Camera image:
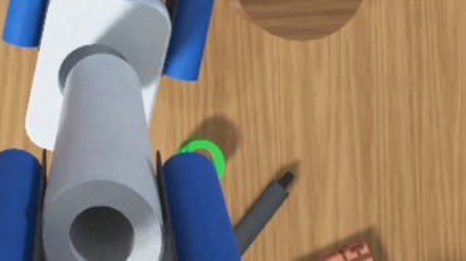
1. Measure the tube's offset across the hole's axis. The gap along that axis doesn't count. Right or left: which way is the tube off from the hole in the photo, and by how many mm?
Right, 2 mm
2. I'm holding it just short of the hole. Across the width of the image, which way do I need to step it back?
To the left.
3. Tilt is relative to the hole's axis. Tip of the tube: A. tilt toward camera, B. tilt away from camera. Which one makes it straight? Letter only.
A
